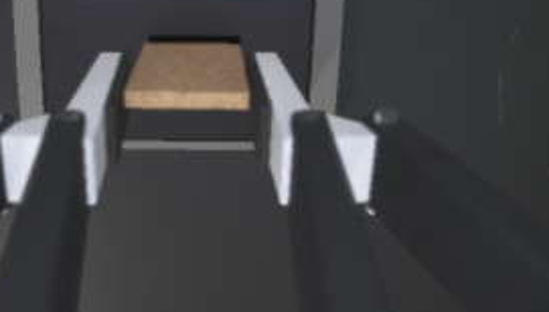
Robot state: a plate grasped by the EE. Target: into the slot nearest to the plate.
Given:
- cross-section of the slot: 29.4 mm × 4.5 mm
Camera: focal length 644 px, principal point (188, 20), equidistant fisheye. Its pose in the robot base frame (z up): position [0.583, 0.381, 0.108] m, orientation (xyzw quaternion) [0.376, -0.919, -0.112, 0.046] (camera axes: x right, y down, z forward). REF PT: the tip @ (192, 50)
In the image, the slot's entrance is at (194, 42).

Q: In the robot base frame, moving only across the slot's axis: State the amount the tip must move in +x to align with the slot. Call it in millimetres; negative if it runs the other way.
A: -1

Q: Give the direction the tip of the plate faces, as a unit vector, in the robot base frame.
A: [-0.06, 0.01, -1.00]

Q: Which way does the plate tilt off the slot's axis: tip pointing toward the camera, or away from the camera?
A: away

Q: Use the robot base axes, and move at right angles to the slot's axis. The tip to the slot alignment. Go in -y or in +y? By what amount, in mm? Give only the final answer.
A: 0 mm

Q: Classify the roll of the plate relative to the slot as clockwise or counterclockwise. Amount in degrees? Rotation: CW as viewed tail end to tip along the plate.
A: 1° counterclockwise

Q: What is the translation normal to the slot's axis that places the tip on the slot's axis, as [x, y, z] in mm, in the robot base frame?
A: [-0.9, -0.3, 0.0]

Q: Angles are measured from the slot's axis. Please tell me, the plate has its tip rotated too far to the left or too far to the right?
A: Too far to the right.

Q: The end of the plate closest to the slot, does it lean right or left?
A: It leans right.
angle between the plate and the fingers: 4°
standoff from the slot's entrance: 10 mm
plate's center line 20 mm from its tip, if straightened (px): (192, 70)
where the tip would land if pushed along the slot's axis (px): (192, 41)
